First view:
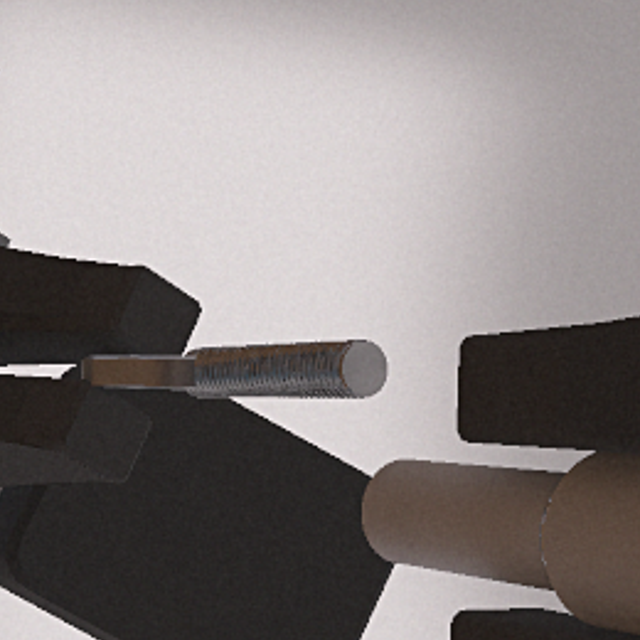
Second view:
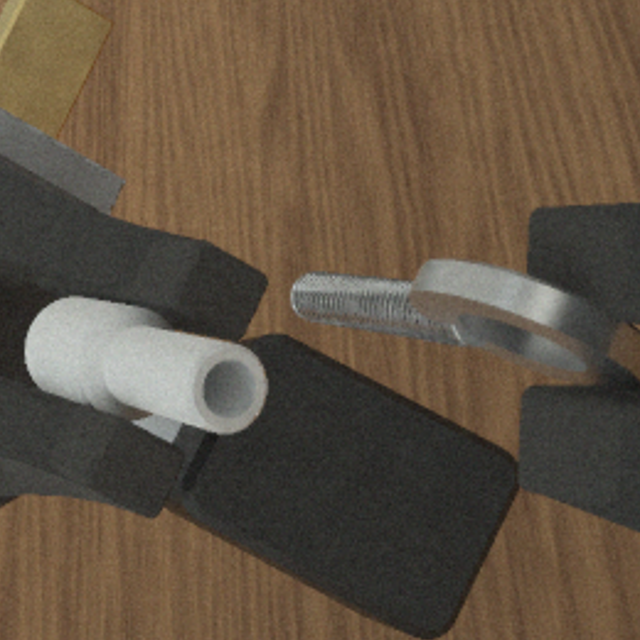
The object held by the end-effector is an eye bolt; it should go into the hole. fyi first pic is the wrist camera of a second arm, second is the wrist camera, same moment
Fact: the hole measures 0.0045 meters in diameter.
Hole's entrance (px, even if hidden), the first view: (399, 510)
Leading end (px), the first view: (365, 368)
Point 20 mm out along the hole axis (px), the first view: (213, 486)
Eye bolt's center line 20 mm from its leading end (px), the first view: (191, 372)
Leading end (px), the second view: (312, 296)
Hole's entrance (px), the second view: (229, 389)
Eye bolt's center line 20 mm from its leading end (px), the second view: (488, 319)
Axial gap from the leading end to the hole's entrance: 0.0 cm
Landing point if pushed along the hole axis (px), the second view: (309, 295)
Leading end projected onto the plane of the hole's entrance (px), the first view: (369, 368)
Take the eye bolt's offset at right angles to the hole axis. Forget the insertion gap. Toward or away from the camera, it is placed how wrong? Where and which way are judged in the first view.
Too much toward the camera
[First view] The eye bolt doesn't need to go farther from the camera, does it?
Yes, it does.
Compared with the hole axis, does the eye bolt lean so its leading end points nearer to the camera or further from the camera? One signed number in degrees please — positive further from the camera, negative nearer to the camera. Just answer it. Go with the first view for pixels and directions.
-2
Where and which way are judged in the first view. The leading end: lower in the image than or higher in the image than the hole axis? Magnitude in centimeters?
Higher, 0.9 cm
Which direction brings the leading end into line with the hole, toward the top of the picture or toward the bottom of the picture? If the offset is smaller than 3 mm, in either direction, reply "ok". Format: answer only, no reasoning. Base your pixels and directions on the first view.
Down
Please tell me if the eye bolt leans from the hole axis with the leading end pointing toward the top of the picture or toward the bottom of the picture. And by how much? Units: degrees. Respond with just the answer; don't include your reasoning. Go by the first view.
Up, 1 degree
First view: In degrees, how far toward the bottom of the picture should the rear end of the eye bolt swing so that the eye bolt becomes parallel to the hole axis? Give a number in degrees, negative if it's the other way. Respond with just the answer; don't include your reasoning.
-1
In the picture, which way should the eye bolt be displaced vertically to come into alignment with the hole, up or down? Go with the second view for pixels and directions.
Down
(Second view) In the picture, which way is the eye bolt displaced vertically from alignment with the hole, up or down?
Up
